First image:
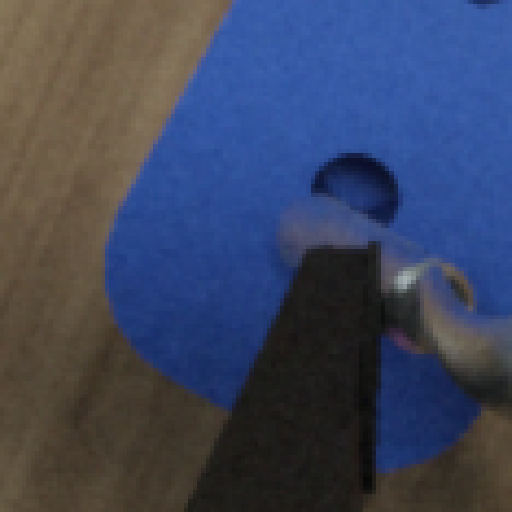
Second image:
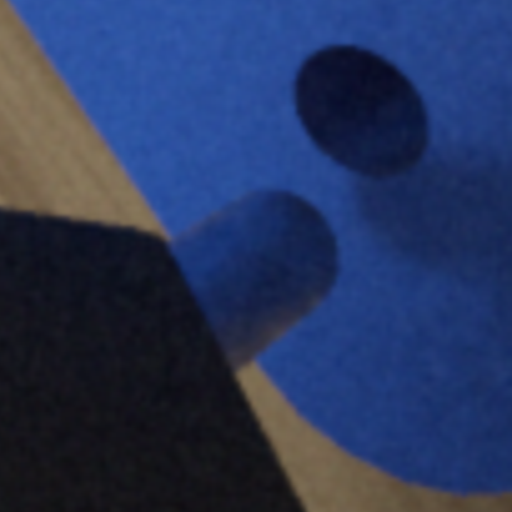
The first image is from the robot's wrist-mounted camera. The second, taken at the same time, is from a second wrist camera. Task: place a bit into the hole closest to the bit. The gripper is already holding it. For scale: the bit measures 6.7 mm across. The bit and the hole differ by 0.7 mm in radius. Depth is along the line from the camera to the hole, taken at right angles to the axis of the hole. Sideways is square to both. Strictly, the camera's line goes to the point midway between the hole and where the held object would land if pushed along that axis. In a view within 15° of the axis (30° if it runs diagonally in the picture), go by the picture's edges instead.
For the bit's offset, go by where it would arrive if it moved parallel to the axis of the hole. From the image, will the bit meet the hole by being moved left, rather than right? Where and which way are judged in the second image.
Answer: Yes

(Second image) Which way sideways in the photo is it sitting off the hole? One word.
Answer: right

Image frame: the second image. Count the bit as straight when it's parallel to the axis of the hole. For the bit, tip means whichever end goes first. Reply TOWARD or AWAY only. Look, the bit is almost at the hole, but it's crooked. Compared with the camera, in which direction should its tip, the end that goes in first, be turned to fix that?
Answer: TOWARD

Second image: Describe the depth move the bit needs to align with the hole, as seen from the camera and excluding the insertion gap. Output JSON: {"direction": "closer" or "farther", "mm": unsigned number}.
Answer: {"direction": "closer", "mm": 2.7}
